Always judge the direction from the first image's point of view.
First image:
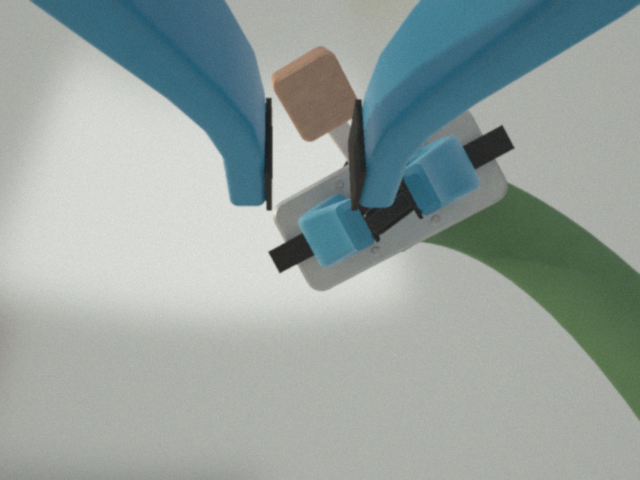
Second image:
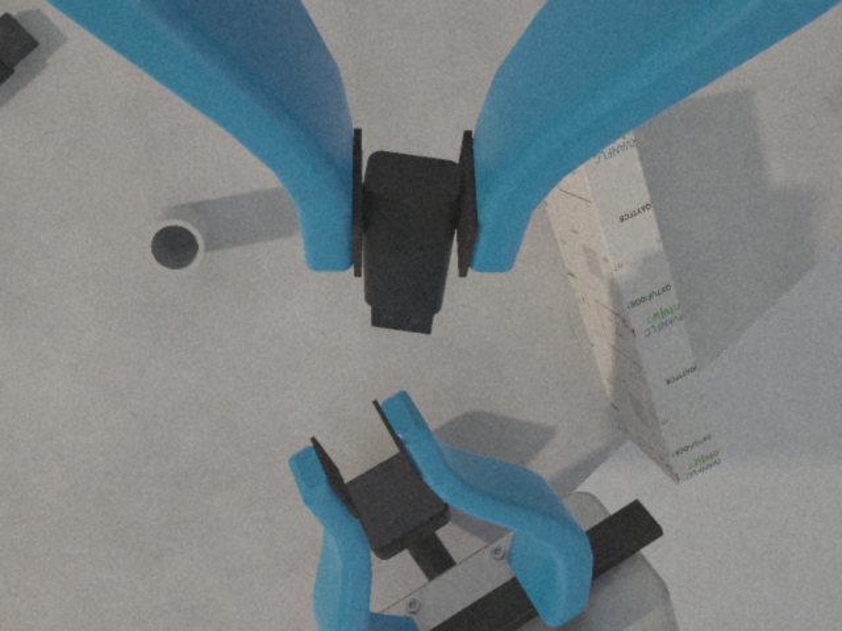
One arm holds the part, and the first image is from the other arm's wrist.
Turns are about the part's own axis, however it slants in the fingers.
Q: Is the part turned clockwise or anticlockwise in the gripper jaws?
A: Anticlockwise
